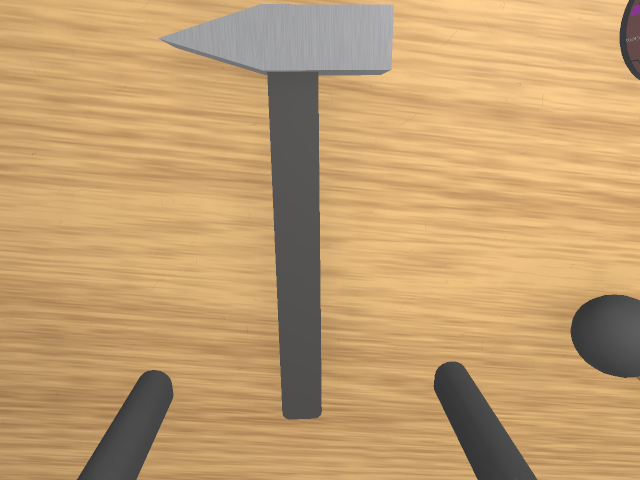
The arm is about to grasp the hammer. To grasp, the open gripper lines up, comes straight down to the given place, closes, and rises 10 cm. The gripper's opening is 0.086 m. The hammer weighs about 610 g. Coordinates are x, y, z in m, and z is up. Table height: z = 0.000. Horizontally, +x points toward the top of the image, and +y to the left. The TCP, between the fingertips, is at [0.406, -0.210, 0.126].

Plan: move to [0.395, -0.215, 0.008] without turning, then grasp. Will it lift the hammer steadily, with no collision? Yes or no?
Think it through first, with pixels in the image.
Open fingertips: [240, 279] and [379, 276]
Their height above the table: 0.008 m
Way in: clear.
The fingers overlap it by 0.014 m from their tips.
Width at the pads: 0.025 m
Once gripped, the pads press on it head-on.
Weight: about 610 g
Center of mass: [299, 71], 0.118 m horizontally from the middle of where it's gripped
That's more twist than the pads can resist.
Answer: No

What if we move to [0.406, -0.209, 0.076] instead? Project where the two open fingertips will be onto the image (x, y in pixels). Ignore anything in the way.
[202, 315] and [394, 310]
